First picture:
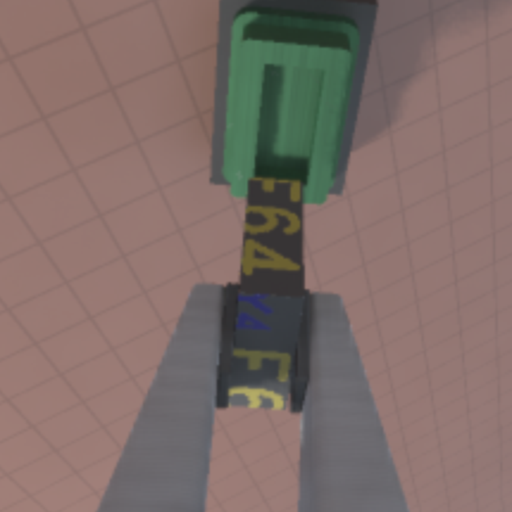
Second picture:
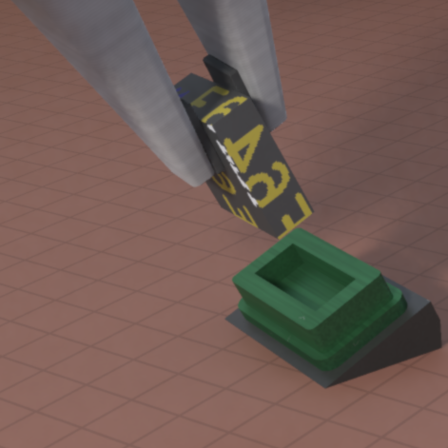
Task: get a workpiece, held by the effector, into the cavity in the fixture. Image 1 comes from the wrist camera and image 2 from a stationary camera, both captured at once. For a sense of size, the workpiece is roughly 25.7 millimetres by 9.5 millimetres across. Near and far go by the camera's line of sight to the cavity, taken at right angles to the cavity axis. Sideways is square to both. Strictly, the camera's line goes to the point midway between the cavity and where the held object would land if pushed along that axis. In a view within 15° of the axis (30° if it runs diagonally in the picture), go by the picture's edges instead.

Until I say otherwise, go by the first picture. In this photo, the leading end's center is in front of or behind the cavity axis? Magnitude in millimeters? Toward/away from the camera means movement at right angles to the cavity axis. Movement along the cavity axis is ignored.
Behind, 8.1 mm
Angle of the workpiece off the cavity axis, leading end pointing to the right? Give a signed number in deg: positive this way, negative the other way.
0
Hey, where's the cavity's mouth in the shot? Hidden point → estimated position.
(287, 128)
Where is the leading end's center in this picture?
(269, 236)
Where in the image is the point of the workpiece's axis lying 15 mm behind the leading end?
(266, 293)
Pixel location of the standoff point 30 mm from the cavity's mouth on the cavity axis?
(286, 223)
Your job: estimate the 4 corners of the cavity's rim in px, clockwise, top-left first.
(264, 63), (325, 69), (307, 186), (252, 181)
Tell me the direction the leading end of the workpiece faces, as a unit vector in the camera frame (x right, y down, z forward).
[-0.01, -0.62, 0.78]
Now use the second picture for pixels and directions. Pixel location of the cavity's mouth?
(303, 276)
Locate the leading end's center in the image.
(266, 209)
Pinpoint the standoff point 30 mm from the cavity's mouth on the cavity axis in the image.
(243, 170)
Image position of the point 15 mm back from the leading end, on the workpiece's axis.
(233, 152)
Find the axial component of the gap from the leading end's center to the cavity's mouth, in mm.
23.9 mm
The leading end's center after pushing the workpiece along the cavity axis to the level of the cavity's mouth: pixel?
(314, 293)
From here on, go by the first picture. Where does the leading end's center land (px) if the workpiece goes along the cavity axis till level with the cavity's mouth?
(271, 161)
